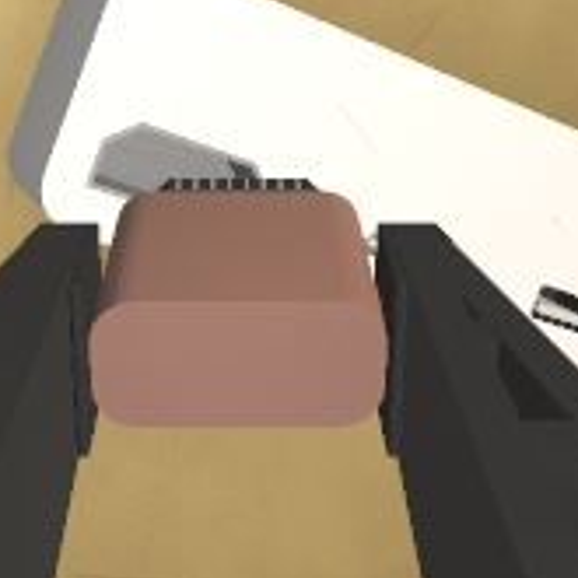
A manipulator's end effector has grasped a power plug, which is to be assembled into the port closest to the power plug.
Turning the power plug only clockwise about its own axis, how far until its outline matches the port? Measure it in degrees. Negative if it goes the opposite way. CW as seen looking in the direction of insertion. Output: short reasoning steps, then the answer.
Across its tip, its midline runs from [140, 209] to [335, 209]
Matched to the port, that would run from [147, 172] to [326, 246]
So it's rolled about 24° anticlockwise
Answer: 24
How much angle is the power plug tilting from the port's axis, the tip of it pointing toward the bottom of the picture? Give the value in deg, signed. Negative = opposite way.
-6
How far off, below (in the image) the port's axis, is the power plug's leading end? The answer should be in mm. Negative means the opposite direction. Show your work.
Tip at [238, 209], port at [186, 179]
Gap along the axis ≈ 17.8 mm
Pushed straight in, it lands at [186, 177]
Its miss has a component of 1.6 px toward the top of the picture
Scale that way ≈ 7.91 px/mm
Offset = 1.6 / 7.91 = 0.2 mm
Answer: -0.2
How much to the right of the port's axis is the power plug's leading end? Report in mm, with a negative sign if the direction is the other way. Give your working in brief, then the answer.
Tip at [238, 209], port at [186, 179]
Gap along the axis ≈ 17.8 mm
Pushed straight in, it lands at [186, 177]
Its miss has a component of 0.5 px to the right
Scale that way ≈ 7.7 px/mm
Offset = 0.5 / 7.7 = 0.1 mm
Answer: 0.1
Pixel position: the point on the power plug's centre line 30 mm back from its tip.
[238, 324]
